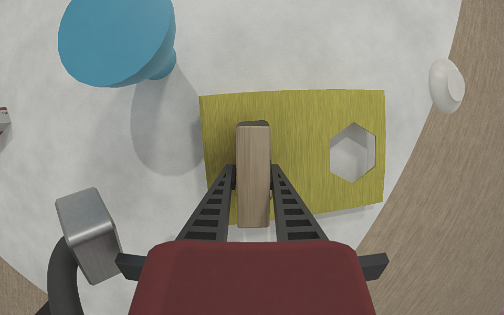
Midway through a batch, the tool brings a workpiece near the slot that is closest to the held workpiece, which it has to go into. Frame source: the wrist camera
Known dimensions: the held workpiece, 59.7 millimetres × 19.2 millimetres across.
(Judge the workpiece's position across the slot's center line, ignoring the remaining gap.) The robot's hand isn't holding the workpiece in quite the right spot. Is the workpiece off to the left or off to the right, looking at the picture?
It's off to the left.
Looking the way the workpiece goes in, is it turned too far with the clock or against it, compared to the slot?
With it
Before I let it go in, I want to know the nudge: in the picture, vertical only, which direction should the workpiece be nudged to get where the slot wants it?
Up
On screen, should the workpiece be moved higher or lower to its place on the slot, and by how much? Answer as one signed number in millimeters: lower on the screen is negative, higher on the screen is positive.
+1.3 mm
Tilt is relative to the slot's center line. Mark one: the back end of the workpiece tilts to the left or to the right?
left
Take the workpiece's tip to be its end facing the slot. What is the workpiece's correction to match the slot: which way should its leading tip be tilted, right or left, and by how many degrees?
Left, 3 degrees
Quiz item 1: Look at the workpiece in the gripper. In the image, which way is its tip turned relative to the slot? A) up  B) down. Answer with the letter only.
B
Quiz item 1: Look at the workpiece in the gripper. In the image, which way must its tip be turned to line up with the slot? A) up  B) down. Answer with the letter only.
A
